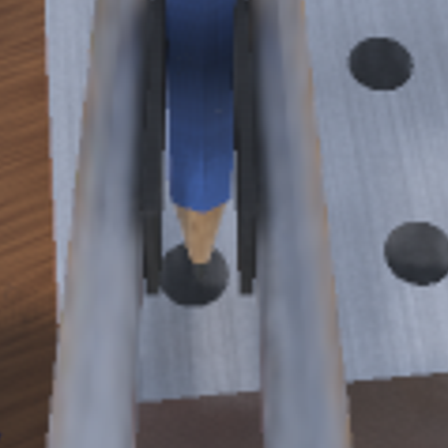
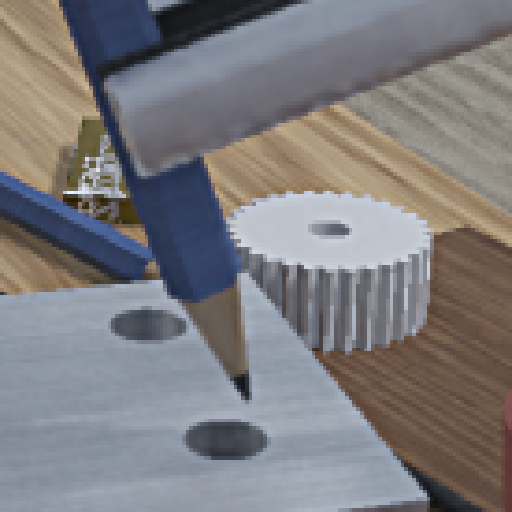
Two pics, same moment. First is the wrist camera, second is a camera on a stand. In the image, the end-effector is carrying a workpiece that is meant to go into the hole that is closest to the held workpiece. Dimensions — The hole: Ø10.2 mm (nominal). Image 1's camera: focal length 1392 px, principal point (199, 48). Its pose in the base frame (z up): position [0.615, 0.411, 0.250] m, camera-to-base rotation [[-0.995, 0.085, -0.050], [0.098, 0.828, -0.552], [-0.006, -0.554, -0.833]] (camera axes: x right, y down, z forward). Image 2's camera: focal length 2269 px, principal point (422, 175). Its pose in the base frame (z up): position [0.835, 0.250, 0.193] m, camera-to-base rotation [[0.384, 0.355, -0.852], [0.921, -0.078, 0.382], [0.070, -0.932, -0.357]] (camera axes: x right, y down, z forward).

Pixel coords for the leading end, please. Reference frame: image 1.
(199, 277)

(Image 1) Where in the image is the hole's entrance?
(193, 274)

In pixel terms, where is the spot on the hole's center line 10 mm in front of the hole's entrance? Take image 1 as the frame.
(192, 243)

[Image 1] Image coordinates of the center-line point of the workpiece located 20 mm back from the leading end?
(199, 168)

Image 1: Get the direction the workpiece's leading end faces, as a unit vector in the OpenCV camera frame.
[0.00, 0.81, 0.59]

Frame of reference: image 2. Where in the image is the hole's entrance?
(225, 439)

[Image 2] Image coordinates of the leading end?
(247, 398)

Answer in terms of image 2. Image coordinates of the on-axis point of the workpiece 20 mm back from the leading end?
(195, 254)

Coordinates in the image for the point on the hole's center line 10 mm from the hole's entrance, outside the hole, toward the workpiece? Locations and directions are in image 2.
(229, 362)

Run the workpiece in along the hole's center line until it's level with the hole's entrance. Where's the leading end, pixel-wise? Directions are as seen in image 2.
(246, 434)

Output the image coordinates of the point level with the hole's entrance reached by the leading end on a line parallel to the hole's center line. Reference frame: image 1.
(200, 291)

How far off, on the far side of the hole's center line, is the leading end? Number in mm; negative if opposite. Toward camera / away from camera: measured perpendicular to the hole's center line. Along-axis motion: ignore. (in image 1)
-2.7

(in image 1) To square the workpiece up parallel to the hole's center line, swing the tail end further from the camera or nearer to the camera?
nearer

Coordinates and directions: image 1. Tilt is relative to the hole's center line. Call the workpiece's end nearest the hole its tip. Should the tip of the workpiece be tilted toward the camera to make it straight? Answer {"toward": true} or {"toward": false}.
{"toward": false}

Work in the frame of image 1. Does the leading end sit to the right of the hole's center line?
yes

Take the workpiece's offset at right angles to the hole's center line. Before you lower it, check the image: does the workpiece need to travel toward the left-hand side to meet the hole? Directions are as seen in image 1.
Yes
